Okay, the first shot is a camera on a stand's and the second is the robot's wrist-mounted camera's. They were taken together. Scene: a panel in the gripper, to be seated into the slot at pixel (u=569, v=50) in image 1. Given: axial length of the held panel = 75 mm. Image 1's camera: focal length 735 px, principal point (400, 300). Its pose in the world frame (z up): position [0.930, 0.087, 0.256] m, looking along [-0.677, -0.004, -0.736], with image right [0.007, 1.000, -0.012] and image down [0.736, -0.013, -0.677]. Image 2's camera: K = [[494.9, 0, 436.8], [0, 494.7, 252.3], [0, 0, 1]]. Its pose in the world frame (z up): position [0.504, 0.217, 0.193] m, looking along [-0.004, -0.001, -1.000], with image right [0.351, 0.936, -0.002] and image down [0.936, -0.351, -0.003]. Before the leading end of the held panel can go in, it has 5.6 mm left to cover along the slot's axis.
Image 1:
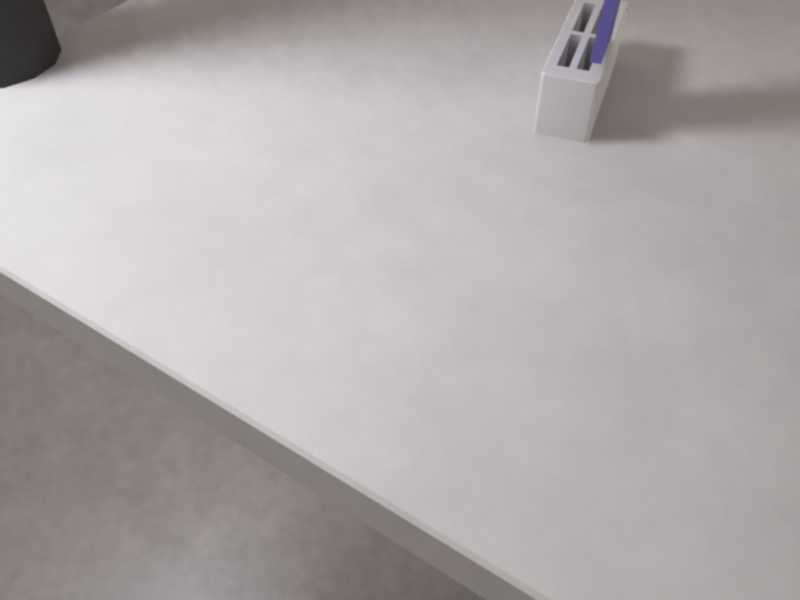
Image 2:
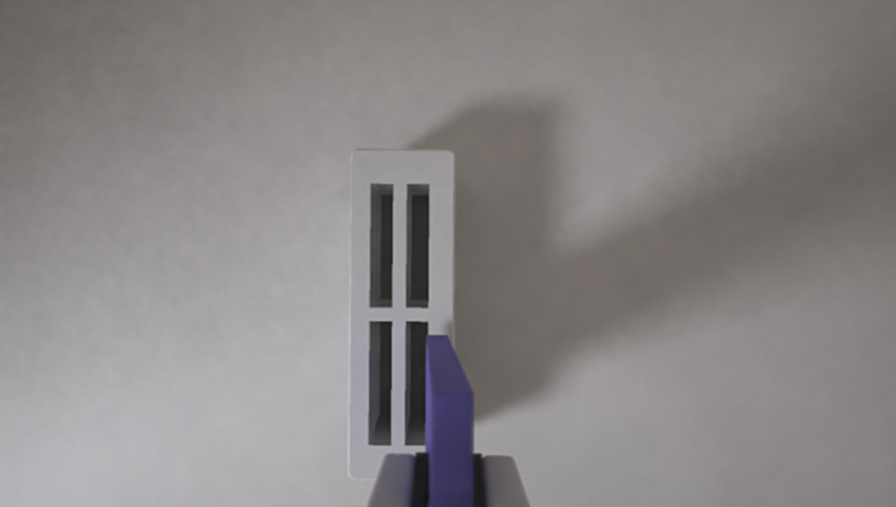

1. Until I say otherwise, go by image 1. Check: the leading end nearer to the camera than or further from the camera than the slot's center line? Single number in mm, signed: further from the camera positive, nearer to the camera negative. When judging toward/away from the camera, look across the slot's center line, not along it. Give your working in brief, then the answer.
Image 1: leading end at (600, 48), slot at (569, 50)
Image 2: leading end at (436, 398), slot at (380, 383)
Let g be the gap along the axis, d the offset away from image 1's camera, and s the offset to the right in image 1
s ≈ 17.1 mm
In image 1 it looks 2.6 mm out along the axis: 0.88 g + 0.47 d - 0.01 s = 2.6
In image 2 it looks -2.7 mm out along the axis: 0.27 g - 0.84 d - 0.47 s = -2.7
Solving: g = 5.6 mm, d = -4.6 mm
So: -4.6
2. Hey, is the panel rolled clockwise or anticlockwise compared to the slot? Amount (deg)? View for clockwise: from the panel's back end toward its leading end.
0 degrees
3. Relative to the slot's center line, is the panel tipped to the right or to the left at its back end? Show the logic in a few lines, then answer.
Leading end at (600, 48)
20 mm back along its center line: (609, 14)
If it were straight, that would be at (607, 14)
The difference has a component of 1.5 px to the right
At about 1.87 px/mm, that's 1.5 / 1.87 = 0.8 mm
Its back end leans asin(0.8 / 20) = 2° that way, so its leading end points to the left
So: right
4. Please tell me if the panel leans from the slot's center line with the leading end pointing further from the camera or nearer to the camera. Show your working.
Leading end at (600, 48)
20 mm back along its center line: (609, 14)
If it were straight, that would be at (607, 14)
The difference has a component of 0.7 px further from the camera
At about 0.85 px/mm, that's 0.7 / 0.85 = 0.8 mm
Its back end leans asin(0.8 / 20) = 2° that way, so its leading end points nearer to the camera
So: nearer
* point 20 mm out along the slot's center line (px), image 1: (575, 17)
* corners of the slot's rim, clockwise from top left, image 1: (570, 33), (582, 35), (569, 67), (556, 65)
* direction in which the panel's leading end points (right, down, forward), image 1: [-0.04, 0.70, 0.71]
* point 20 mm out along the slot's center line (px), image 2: (371, 402)
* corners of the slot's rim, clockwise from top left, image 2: (369, 320), (392, 321), (391, 445), (368, 445)
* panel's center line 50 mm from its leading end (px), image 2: (444, 460)
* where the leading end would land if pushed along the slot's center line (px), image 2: (436, 393)
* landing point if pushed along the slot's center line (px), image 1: (599, 57)
